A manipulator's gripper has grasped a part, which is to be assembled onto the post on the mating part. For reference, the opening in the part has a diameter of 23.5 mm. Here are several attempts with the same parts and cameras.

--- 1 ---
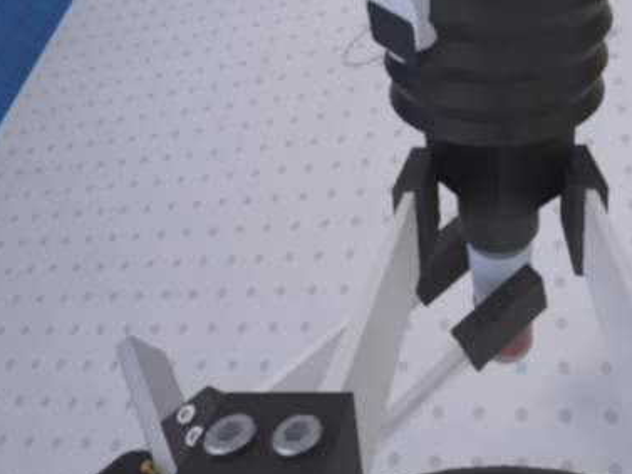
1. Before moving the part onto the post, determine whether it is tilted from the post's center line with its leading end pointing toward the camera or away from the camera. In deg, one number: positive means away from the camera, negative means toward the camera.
-11
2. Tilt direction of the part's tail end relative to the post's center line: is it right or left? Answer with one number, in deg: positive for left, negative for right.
-2

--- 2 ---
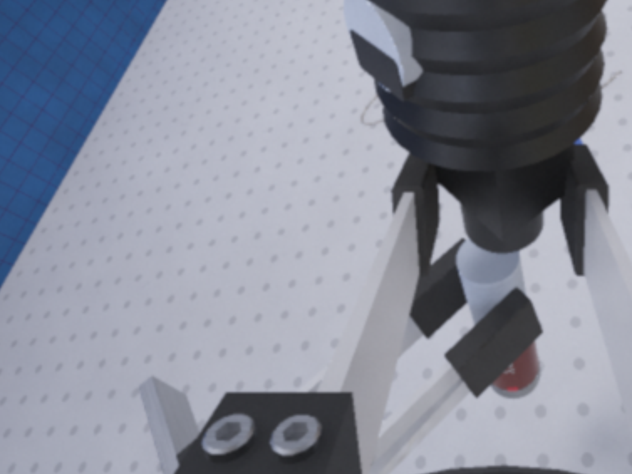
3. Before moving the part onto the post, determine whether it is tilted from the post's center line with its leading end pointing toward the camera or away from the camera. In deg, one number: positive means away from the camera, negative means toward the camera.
2
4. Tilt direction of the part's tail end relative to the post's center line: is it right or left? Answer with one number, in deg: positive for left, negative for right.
-3

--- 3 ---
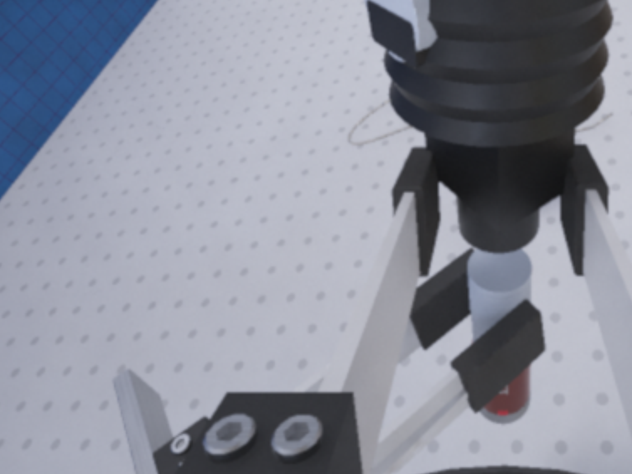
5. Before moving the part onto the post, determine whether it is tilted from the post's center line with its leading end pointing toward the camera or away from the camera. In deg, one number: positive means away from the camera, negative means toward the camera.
0
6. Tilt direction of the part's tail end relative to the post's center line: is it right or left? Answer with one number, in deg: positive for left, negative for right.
0

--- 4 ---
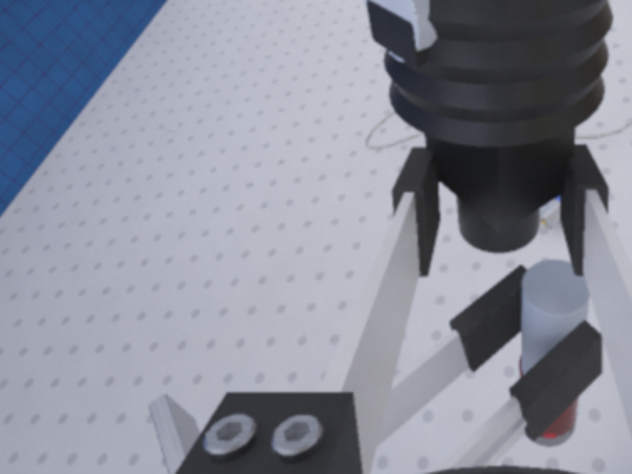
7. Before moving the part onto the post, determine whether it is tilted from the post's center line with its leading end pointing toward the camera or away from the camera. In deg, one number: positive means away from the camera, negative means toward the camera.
0
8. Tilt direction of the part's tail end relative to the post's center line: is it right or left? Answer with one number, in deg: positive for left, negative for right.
0

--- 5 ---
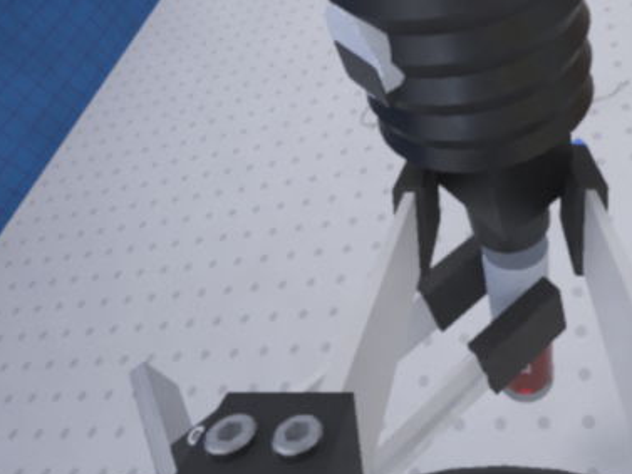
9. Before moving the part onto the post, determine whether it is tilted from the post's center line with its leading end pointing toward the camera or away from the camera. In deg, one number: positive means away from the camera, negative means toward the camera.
3
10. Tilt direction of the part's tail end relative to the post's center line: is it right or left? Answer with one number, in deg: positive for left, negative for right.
5

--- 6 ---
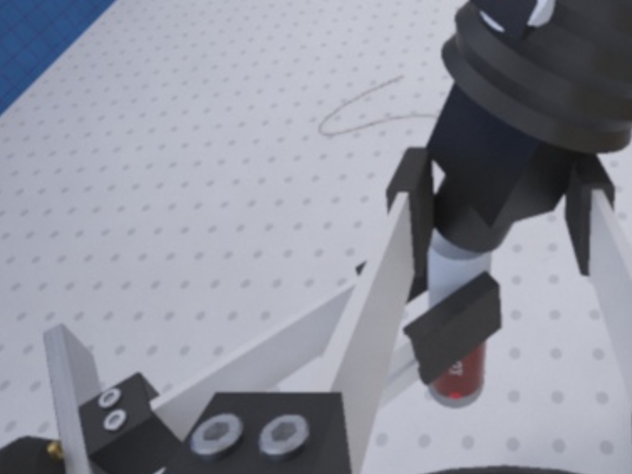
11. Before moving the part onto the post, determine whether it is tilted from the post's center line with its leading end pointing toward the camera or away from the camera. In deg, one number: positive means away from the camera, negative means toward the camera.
-2
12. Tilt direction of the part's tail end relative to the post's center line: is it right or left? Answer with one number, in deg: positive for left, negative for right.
-20

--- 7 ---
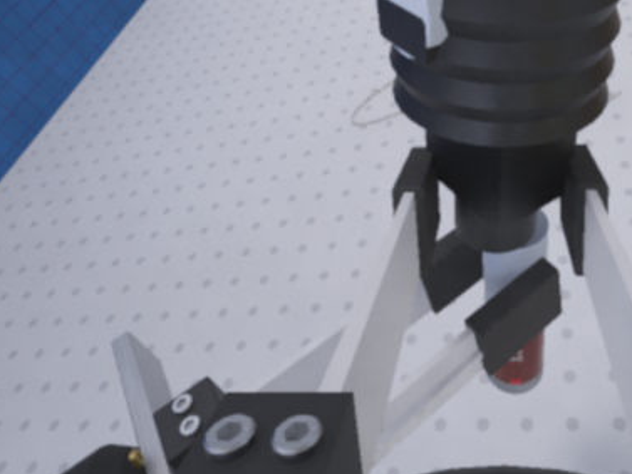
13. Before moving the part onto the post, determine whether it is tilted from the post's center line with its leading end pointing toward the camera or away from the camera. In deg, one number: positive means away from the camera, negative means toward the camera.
0
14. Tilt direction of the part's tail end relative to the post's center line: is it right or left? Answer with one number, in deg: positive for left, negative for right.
-3

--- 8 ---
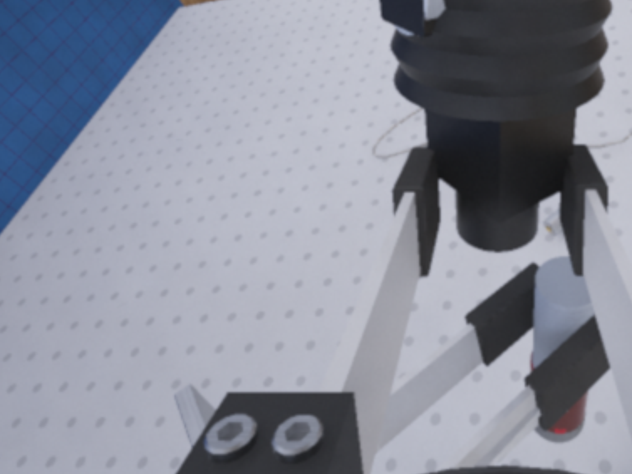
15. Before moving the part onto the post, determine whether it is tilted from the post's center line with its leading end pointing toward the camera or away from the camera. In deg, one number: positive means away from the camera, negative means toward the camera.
-5
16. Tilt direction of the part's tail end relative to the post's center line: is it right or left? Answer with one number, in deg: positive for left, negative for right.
-1
